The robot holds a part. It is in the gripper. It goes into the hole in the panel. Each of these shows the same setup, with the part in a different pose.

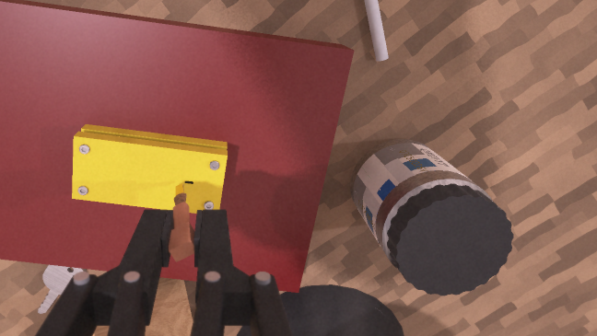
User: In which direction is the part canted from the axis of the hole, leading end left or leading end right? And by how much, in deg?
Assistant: 6° left
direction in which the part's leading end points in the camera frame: [-0.11, -0.36, 0.93]
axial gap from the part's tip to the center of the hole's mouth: 4.0 mm

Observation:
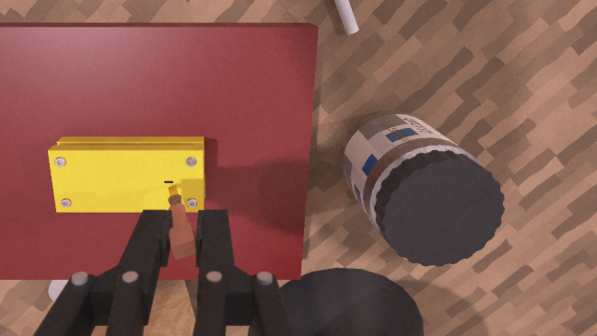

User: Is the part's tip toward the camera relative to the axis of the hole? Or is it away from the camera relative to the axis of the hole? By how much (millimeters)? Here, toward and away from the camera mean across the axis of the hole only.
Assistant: 0.7 mm away

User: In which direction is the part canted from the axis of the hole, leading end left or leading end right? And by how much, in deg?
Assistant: 10° left

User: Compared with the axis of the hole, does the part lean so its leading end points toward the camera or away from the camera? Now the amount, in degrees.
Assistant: 3° away
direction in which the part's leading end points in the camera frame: [-0.18, -0.34, 0.92]
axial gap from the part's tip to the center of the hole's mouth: 2.9 mm

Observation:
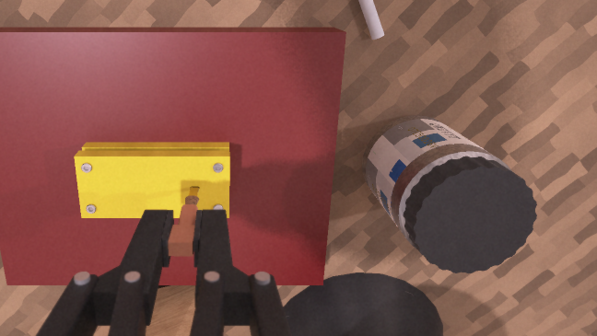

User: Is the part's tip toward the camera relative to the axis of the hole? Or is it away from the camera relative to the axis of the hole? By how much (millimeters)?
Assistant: 0.0 mm

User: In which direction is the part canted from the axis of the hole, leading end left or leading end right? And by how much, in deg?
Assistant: 2° right

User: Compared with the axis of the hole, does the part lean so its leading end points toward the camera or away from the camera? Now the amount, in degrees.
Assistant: 1° away
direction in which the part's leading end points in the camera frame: [0.04, -0.32, 0.95]
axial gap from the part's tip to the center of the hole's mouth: 0.2 mm

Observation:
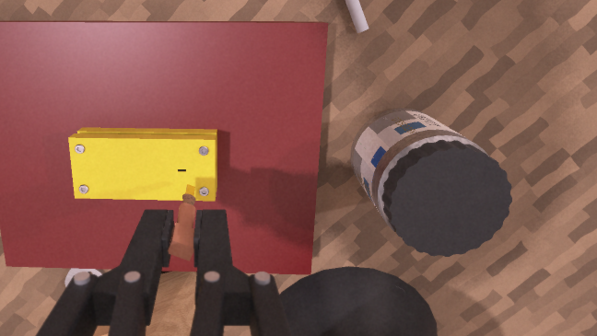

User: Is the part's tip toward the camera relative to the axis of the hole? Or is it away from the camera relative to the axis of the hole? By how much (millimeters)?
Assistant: 1.7 mm away

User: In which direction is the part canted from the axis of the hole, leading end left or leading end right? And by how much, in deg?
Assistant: 3° left

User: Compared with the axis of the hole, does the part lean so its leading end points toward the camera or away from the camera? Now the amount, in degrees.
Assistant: 2° toward
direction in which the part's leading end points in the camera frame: [0.00, -0.34, 0.94]
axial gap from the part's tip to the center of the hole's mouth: 11.6 mm

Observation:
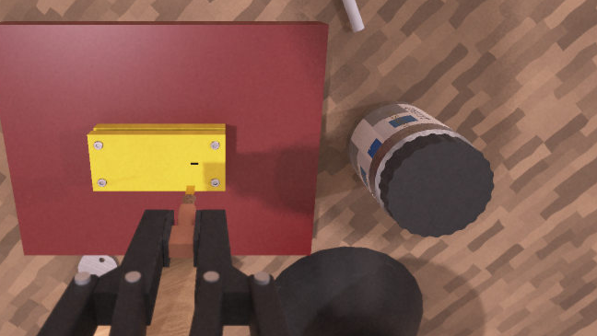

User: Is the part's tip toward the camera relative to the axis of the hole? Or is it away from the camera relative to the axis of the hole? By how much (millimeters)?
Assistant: 0.0 mm

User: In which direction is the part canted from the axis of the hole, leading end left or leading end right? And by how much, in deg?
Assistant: 0°

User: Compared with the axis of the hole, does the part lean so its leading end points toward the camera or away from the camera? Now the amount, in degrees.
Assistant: 0°
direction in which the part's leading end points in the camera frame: [0.00, -0.34, 0.94]
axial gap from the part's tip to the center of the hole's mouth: 29.1 mm

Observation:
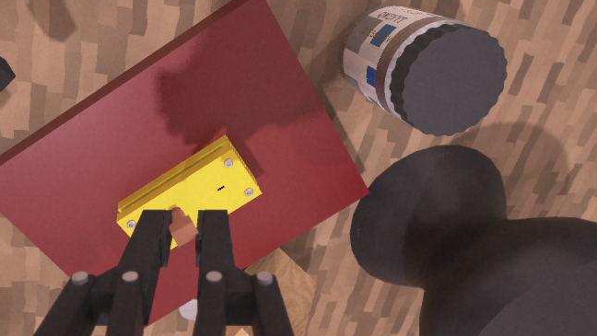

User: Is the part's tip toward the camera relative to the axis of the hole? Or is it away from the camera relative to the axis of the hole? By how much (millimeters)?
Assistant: 8.2 mm toward

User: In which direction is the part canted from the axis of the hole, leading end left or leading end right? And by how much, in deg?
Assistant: 6° left

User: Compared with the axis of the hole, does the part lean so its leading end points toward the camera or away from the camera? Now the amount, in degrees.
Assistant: 20° away
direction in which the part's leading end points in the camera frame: [-0.20, -0.06, 0.98]
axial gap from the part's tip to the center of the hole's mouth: 21.0 mm

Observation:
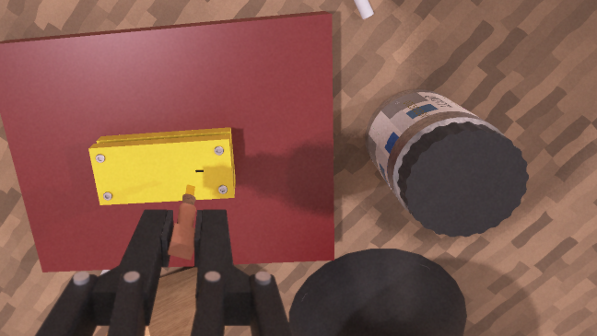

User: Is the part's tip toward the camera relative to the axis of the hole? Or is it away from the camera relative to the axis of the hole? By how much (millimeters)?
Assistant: 0.8 mm away

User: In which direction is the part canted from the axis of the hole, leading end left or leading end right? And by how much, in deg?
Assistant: 4° left
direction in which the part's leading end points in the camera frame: [0.00, -0.34, 0.94]
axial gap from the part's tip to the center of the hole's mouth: 18.5 mm

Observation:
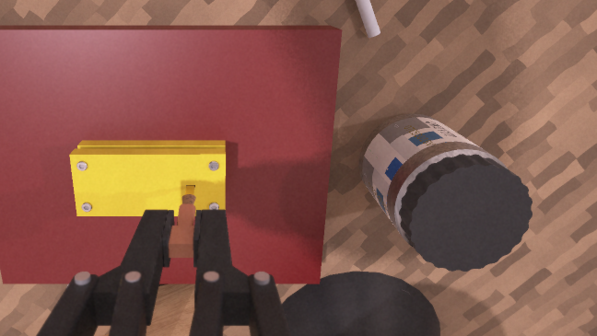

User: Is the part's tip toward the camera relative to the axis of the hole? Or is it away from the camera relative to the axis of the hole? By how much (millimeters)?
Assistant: 0.0 mm

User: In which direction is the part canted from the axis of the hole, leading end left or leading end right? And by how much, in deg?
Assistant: 0°

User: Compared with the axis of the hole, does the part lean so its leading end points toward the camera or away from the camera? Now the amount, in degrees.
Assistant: 0°
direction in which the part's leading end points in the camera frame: [0.00, -0.34, 0.94]
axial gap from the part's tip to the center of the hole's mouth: 0.2 mm
